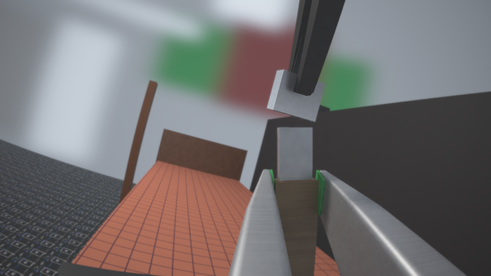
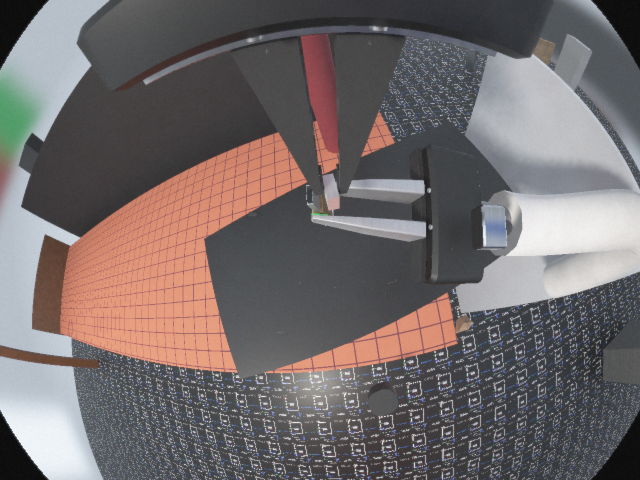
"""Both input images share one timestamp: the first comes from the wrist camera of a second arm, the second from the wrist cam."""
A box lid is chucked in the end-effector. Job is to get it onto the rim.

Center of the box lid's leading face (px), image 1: (290, 115)
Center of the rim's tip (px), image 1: (294, 127)
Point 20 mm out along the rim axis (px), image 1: (294, 86)
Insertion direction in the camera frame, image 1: [0.01, 1.00, -0.01]
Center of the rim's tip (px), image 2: (309, 194)
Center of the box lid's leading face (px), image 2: (331, 198)
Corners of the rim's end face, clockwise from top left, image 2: (305, 185), (311, 184), (313, 204), (307, 205)
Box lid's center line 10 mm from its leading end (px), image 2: (330, 191)
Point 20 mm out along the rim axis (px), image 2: (302, 186)
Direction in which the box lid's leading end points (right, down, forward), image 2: [0.08, 0.34, 0.94]
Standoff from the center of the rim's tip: 4.3 mm
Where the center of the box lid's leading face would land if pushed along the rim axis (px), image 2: (332, 199)
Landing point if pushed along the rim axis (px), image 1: (291, 126)
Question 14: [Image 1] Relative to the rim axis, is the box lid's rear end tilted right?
Yes
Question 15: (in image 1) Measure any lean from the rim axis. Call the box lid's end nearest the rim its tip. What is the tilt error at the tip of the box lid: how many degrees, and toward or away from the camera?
4° away from the camera
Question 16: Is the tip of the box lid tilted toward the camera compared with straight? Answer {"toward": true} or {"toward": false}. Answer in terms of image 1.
{"toward": false}
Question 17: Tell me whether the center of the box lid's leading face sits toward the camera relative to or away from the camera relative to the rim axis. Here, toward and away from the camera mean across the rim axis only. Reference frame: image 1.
Toward
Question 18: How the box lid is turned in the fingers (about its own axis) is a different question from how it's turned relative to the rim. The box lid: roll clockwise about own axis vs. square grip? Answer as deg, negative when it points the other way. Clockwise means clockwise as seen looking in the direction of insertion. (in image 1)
-9
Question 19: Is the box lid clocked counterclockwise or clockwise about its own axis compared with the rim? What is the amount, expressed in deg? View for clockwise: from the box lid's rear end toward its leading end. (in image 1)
9 deg counterclockwise
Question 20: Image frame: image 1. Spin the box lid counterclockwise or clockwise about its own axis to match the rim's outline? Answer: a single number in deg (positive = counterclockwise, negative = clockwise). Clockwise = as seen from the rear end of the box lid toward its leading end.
-9
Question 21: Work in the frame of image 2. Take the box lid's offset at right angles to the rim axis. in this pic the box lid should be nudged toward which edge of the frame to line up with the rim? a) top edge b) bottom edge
a
